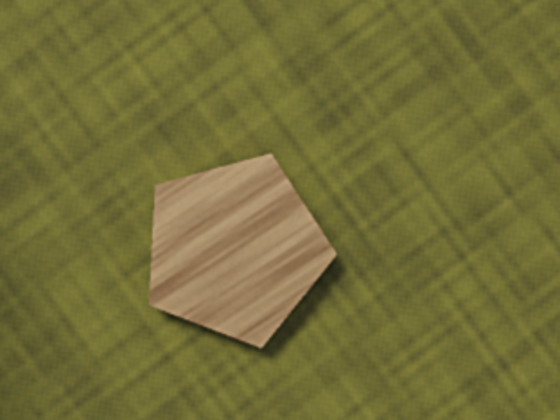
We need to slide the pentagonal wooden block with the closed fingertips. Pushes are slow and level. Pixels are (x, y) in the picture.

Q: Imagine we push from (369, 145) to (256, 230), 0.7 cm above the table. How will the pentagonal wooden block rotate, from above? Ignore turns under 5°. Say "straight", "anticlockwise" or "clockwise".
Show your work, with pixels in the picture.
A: In the picture, it goes mostly left.
The center of mass is at (234, 249).
The push's line passes through the center of mass.
Pushing left, through the center of mass, slides it with almost no turn.
Answer: straight
